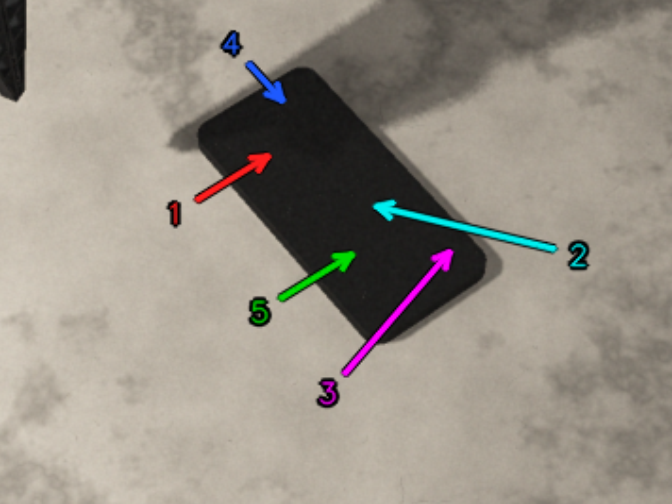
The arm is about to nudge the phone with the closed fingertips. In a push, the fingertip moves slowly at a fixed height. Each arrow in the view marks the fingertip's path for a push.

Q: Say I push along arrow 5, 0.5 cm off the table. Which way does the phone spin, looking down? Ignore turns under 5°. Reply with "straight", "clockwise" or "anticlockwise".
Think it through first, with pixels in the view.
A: The push goes from [281, 298] to [351, 254].
In the view, it goes mostly right.
The center of mass is at [339, 200].
The push's line passes below the center of mass.
Pushing right, below the center of mass, turns it counterclockwise.
Answer: anticlockwise
